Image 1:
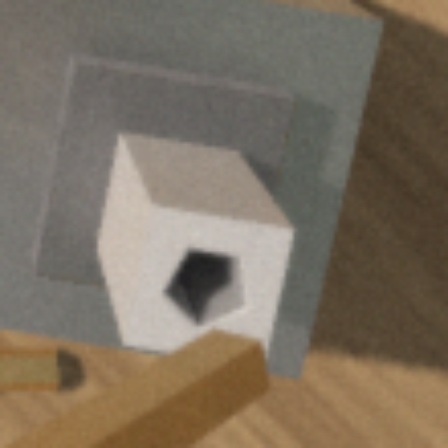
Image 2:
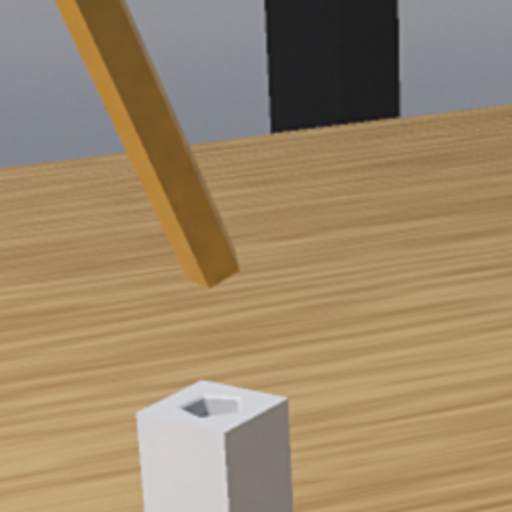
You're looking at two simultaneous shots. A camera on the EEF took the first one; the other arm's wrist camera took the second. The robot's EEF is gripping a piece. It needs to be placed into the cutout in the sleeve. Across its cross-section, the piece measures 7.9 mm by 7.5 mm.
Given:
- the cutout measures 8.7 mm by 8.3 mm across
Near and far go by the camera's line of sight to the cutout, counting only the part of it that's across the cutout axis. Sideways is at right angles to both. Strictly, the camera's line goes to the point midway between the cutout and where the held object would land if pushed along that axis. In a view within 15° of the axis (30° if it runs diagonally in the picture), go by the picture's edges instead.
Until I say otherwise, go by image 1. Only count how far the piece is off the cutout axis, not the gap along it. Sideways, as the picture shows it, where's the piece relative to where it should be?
Too far left
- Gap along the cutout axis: 20.4 mm
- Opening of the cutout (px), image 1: (208, 287)

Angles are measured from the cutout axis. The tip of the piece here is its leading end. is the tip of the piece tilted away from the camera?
yes

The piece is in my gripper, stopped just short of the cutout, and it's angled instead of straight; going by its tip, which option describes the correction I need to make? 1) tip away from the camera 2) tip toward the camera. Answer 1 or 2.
2
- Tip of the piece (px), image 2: (214, 268)

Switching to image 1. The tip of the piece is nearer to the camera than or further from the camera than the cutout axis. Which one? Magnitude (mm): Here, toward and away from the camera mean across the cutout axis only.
1.6 mm further
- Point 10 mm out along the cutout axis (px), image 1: (221, 315)
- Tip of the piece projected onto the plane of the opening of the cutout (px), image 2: (223, 407)

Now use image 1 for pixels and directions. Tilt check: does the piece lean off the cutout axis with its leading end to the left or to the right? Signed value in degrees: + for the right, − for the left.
22.4

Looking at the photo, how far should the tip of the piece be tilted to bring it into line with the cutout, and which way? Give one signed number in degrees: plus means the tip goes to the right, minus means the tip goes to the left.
-22.4°
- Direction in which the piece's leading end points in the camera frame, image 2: [0.33, 0.65, 0.69]
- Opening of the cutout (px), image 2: (212, 405)
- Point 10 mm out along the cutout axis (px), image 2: (208, 338)
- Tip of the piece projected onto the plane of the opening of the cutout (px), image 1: (204, 305)
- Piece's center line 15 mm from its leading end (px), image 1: (176, 403)
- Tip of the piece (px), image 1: (232, 367)

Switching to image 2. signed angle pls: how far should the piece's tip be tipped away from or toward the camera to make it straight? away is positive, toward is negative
-22.3°

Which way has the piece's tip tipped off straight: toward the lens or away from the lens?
Away from the lens, by 22.3°.
